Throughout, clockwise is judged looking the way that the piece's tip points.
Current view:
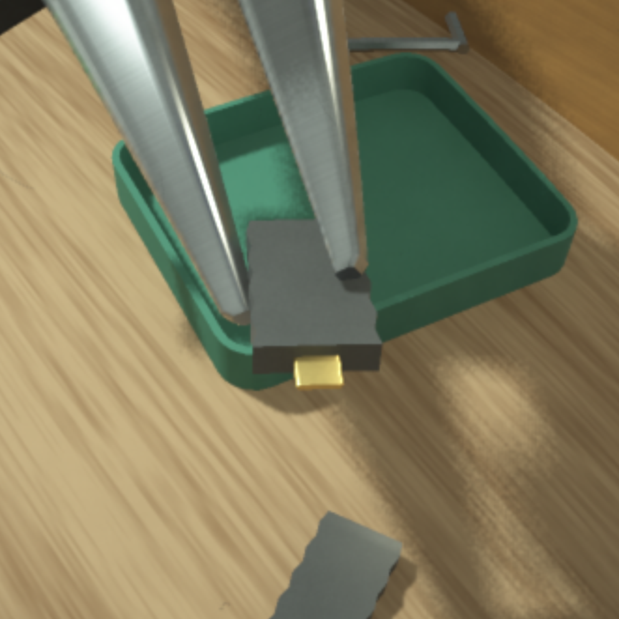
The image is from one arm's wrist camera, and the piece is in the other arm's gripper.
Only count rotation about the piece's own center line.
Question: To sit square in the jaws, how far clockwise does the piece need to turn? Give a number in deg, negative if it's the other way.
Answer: 27.5

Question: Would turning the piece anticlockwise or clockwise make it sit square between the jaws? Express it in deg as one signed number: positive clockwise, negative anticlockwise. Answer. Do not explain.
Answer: 27.5

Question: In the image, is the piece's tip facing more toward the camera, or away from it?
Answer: Toward
